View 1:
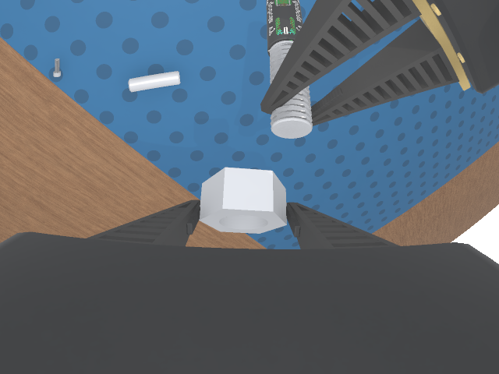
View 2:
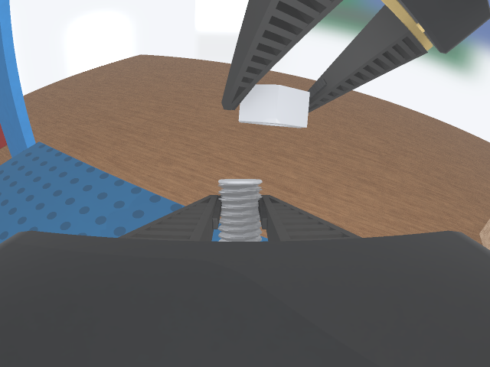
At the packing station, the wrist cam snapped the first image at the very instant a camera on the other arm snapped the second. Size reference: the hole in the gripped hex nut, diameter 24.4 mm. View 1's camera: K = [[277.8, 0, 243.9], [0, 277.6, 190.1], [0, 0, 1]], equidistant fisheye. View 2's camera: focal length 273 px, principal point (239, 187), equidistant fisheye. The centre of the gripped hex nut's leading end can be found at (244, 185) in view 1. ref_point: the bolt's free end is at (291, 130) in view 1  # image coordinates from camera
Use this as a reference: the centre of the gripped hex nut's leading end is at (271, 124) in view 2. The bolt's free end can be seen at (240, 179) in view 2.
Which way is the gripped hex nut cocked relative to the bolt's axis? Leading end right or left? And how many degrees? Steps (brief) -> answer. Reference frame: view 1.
Leading end at (244, 185)
20 mm back along its center line: (243, 222)
If it were straight, that would be at (243, 223)
The difference has a component of 0.8 px right
At about 1.98 px/mm, that's 0.8 / 1.98 = 0.4 mm
Its back end leans asin(0.4 / 20) = 1° that way, so its leading end points left
Answer: left, 1°
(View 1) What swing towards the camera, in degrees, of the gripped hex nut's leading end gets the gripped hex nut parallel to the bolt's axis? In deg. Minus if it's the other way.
+8
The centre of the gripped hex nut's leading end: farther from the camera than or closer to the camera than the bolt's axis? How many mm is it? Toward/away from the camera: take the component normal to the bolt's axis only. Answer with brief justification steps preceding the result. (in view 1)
View 1: leading end at (244, 185), bolt at (291, 130)
View 2: leading end at (271, 124), bolt at (240, 179)
Let g be the gap along the axis, d the offset away from view 1's camera, and s the offset to the right in view 1
s ≈ -25.4 mm
In view 1 it looks 27.9 mm out along the axis: 0.89 g + 0.46 d + 0.04 s = 27.9
In view 2 it looks 18.3 mm across the axis (right is positive): -0.65 d - 0.76 s = 18.3
Solving: g = 31.7 mm, d = 1.5 mm
Answer: farther, 1.5 mm
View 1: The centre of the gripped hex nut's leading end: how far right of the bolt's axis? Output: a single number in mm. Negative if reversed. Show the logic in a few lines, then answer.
Leading end at (244, 185), bolt at (291, 130)
Gap along the axis ≈ 32.0 mm
Pushed straight on, it lands at (246, 131)
Its miss has a component of 45.5 px left
Scale that way ≈ 1.79 px/mm
Offset = 45.5 / 1.79 = 25.4 mm
Answer: -25.4
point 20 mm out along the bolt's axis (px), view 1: (292, 163)
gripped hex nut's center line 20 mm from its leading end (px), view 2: (273, 91)
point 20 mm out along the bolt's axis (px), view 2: (240, 141)
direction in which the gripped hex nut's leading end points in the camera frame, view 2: [-0.08, 0.98, 0.20]
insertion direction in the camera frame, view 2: [0.00, 1.00, 0.08]
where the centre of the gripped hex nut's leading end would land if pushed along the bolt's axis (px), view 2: (271, 178)
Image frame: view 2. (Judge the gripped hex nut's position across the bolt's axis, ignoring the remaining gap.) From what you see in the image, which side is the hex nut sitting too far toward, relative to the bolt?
The right
